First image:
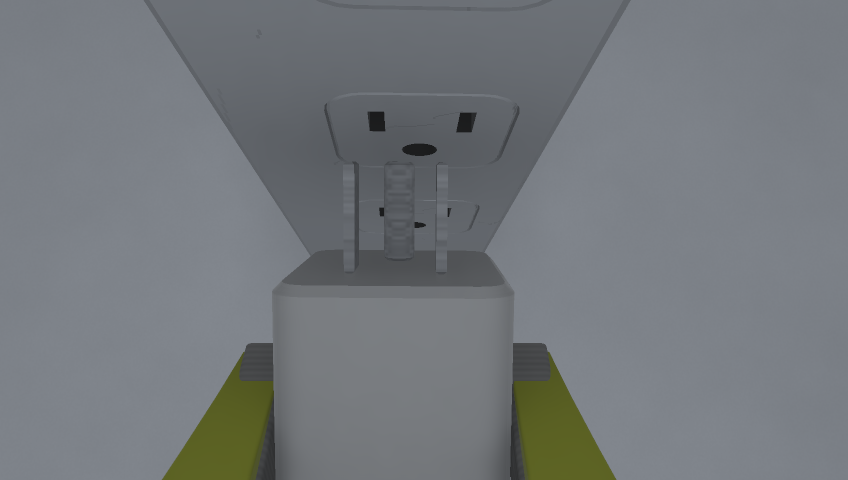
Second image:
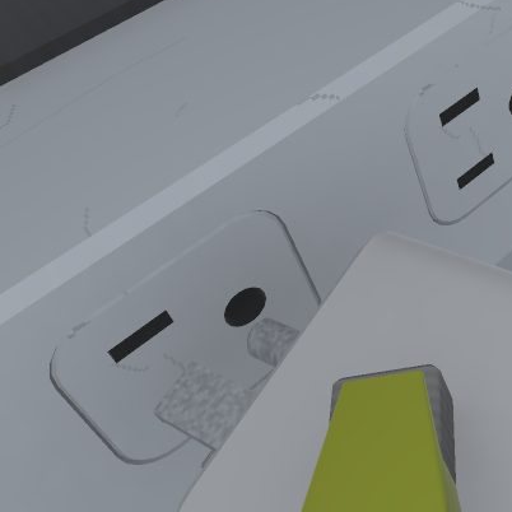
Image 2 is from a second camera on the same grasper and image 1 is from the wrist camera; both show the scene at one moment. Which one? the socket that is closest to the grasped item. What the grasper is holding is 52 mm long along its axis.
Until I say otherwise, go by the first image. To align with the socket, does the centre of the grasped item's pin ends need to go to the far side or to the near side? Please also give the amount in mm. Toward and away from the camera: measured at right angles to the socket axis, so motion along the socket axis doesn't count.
0 mm
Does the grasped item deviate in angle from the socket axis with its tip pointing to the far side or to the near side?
near side
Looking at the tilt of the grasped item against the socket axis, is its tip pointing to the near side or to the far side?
near side
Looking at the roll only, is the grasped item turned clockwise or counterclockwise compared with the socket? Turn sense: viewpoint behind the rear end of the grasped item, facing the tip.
counterclockwise
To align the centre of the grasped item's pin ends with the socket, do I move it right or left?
right
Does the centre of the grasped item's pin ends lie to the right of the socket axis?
no
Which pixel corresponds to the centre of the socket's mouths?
(420, 135)
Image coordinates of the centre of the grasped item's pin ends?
(398, 161)
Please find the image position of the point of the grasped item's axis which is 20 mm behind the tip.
(397, 295)
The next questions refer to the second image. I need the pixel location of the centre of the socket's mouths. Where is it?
(203, 338)
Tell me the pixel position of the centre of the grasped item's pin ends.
(226, 377)
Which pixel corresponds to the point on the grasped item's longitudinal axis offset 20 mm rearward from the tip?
(361, 445)
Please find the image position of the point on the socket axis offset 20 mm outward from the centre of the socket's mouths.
(285, 455)
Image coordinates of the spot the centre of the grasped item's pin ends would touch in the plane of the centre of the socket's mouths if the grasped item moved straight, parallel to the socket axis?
(211, 355)
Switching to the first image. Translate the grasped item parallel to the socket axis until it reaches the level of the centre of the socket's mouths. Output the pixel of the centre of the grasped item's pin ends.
(398, 134)
